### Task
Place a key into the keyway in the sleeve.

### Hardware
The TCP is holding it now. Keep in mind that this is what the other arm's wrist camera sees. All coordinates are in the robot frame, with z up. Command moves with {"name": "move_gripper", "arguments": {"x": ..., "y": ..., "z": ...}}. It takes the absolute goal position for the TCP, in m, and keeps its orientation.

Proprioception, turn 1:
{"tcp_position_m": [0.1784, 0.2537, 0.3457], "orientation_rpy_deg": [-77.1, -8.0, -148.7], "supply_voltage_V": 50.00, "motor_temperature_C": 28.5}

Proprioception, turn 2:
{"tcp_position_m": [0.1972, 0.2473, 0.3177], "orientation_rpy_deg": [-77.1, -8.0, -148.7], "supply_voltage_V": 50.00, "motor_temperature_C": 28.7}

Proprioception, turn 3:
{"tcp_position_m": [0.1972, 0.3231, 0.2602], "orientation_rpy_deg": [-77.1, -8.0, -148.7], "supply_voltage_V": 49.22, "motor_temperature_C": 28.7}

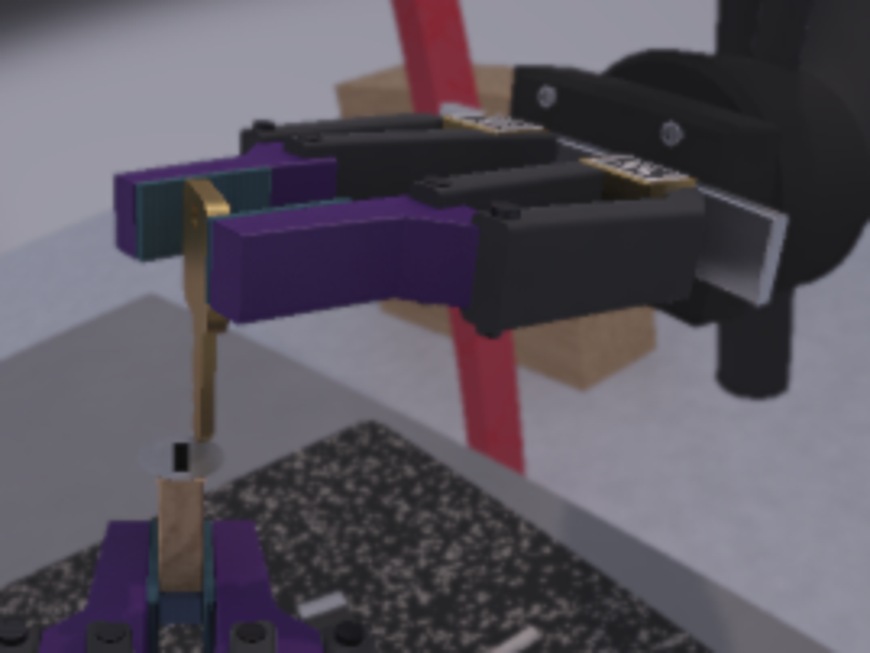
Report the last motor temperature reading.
28.7 C

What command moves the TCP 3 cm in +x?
{"name": "move_gripper", "arguments": {"x": 0.2272, "y": 0.3231, "z": 0.2602}}
